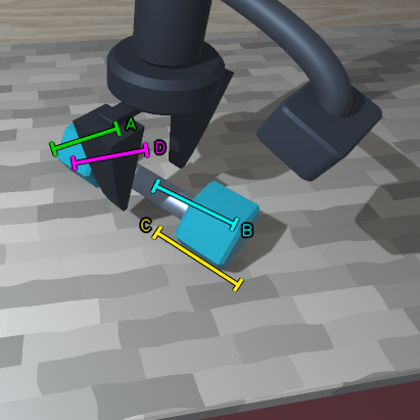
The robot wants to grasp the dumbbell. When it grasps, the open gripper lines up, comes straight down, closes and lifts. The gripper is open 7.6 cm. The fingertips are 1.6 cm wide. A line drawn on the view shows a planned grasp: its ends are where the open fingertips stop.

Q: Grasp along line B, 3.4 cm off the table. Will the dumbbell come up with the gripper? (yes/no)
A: no
